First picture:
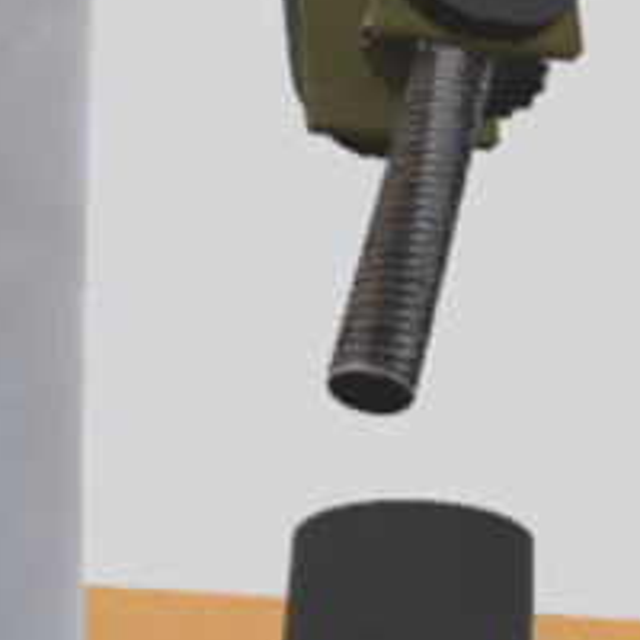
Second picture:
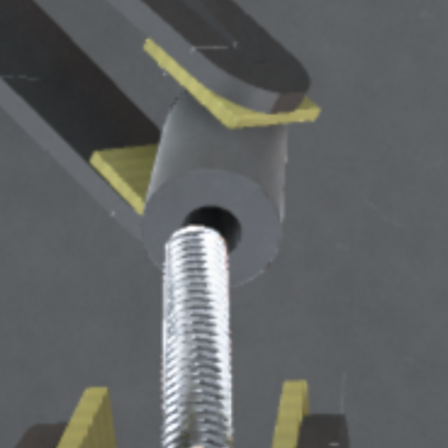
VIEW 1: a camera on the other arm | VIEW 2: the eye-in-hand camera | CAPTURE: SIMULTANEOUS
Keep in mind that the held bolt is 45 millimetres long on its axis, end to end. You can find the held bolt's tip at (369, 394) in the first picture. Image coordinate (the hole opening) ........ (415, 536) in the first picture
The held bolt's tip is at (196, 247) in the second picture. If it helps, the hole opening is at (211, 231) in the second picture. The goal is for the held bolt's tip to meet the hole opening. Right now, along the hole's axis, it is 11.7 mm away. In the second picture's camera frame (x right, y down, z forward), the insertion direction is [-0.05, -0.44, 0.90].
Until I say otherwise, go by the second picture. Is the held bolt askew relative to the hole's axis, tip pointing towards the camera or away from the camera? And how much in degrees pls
9° towards
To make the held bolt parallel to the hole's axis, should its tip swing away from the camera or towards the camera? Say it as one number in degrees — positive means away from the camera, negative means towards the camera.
9
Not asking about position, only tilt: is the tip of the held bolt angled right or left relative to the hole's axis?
Left
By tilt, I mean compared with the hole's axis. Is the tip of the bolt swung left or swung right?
It's swung left.
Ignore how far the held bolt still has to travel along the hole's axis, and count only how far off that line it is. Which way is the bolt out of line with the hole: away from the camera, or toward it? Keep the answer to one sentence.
It is out of line toward the camera.
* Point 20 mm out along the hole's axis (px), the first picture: (427, 320)
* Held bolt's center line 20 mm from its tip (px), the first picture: (416, 210)
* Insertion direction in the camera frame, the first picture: [0.01, 0.88, -0.47]
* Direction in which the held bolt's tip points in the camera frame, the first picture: [-0.12, 0.80, -0.59]
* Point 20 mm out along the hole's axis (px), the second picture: (199, 316)
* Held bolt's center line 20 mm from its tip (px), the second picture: (196, 363)
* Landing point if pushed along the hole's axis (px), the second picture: (203, 201)
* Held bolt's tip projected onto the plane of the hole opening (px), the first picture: (359, 526)
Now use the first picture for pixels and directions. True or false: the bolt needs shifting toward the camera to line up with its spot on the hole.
False
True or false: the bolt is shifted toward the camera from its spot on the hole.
True
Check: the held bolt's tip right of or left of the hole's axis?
Left
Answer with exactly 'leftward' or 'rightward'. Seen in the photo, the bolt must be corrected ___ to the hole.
rightward
